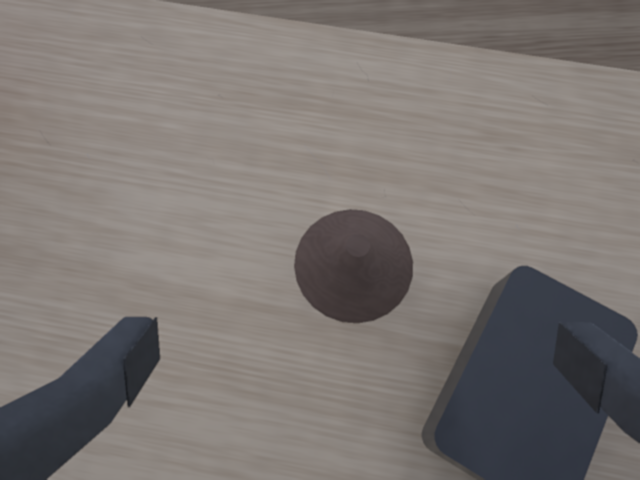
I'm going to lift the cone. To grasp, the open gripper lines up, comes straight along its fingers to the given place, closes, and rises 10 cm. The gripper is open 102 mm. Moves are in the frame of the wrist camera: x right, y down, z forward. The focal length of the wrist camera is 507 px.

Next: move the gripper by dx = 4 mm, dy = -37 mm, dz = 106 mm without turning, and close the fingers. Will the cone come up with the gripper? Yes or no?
No
